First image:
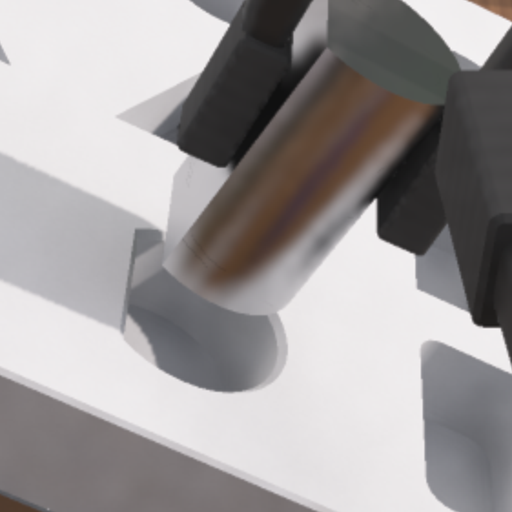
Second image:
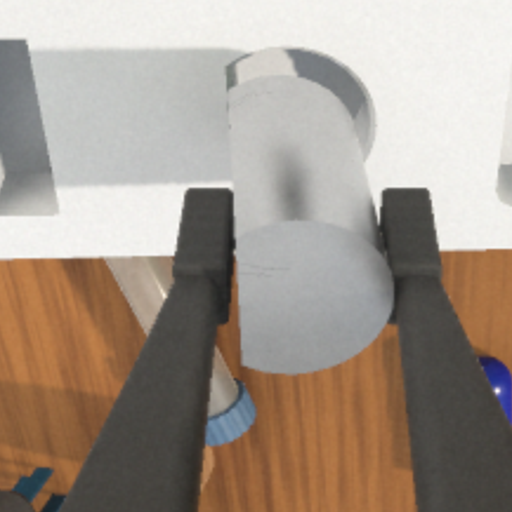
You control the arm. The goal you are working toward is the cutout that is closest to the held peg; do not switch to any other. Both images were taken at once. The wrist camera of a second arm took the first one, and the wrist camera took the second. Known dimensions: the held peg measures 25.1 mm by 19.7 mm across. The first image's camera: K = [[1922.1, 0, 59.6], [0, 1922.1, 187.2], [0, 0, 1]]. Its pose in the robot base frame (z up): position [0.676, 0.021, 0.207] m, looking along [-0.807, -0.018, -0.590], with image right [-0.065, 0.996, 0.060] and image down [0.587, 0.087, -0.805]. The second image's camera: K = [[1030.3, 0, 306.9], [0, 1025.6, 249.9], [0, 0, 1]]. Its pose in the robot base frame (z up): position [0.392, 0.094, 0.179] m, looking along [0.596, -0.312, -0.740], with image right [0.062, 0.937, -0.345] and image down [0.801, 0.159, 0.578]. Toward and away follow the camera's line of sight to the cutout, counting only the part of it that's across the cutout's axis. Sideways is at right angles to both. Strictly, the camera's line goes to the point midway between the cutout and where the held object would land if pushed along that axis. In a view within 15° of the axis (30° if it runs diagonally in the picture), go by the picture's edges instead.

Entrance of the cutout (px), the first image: (190, 308)
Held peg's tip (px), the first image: (214, 243)
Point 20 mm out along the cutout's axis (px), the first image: (261, 203)
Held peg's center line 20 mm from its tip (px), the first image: (297, 136)
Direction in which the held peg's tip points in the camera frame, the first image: [-0.48, 0.69, 0.55]
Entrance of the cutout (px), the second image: (286, 127)
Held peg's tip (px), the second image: (276, 147)
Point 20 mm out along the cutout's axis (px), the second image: (287, 197)
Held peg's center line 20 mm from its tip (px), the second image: (285, 220)
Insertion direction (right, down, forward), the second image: [-0.02, -0.61, 0.79]
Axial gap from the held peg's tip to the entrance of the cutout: 9.7 mm
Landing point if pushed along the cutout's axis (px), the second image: (277, 115)
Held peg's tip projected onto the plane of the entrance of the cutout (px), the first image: (181, 292)

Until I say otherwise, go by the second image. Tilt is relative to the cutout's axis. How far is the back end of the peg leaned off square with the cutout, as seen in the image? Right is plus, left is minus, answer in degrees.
4°

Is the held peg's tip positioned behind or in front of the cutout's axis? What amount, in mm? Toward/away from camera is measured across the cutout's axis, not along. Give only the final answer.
2.3 mm in front

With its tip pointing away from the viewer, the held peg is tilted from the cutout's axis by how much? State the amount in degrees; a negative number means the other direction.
1

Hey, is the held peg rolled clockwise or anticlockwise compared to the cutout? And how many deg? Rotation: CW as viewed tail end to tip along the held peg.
1° clockwise

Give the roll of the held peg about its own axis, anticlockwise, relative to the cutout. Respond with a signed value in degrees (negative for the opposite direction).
-1

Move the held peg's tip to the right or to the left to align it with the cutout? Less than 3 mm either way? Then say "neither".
neither

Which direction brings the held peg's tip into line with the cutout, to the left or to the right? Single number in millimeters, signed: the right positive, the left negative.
1.6

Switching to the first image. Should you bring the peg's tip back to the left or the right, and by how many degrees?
The right, 3°

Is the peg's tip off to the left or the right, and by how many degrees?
The left, 3°

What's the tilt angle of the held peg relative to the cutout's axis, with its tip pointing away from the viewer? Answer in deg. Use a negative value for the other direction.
-2

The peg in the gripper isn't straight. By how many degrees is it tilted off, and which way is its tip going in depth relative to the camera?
2°, tip toward the camera
